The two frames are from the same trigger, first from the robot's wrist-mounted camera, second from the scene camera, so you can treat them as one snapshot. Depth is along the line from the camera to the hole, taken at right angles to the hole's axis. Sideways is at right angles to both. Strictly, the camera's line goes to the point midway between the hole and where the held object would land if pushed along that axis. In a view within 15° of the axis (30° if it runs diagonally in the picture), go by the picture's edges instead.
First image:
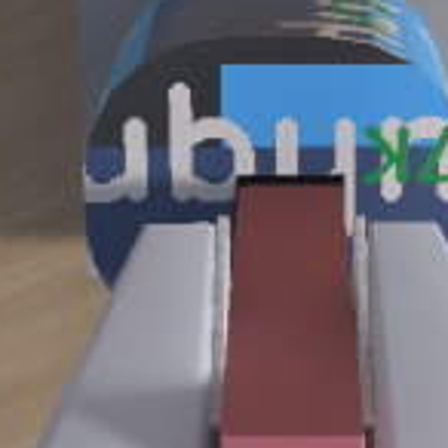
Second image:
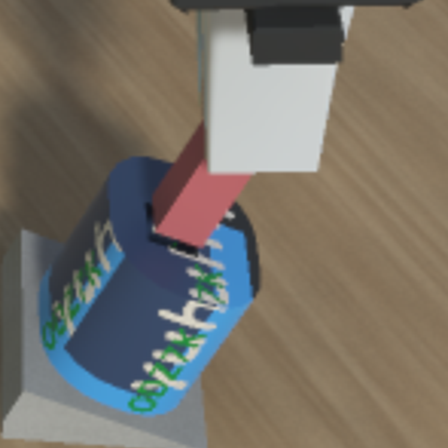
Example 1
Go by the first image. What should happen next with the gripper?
It's lined up and straight, so slide it straight in.
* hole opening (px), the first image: (290, 226)
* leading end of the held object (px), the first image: (290, 234)
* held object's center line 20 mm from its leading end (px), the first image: (291, 329)
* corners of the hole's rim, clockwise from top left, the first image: (234, 174), (345, 174), (344, 278), (235, 278)
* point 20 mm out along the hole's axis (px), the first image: (290, 320)
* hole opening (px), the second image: (171, 229)
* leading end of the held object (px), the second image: (176, 222)
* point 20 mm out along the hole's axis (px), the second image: (230, 142)
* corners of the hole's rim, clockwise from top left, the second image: (144, 201), (194, 219), (198, 258), (147, 240)
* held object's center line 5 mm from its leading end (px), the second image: (190, 201)
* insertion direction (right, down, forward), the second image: [-0.38, 0.76, 0.53]
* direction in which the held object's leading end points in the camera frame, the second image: [-0.38, 0.76, 0.53]
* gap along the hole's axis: 1.7 mm
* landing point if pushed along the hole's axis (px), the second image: (171, 230)
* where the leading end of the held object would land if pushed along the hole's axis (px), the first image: (290, 227)
